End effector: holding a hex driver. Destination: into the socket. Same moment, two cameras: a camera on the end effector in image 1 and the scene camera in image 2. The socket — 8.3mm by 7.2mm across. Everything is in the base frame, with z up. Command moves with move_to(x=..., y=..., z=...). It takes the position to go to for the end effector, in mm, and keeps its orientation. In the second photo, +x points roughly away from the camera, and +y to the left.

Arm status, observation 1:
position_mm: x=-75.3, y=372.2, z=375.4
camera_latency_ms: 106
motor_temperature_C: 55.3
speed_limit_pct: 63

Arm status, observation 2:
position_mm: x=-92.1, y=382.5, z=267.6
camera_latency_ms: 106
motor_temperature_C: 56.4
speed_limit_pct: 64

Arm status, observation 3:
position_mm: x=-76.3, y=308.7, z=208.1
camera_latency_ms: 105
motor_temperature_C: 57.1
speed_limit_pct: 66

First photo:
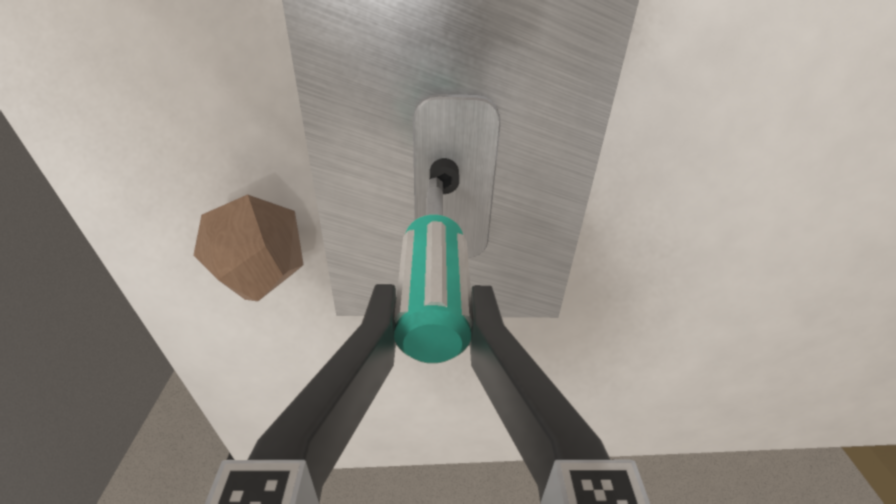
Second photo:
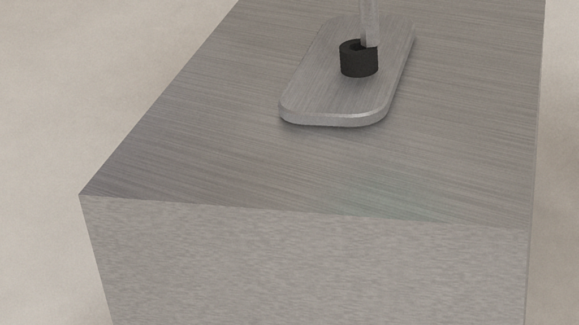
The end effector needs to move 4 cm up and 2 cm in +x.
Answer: move_to(x=-56.3, y=308.7, z=248.1)
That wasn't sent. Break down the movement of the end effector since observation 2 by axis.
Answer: x=15.8, y=-73.8, z=-59.5
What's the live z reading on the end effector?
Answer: 208.1 mm
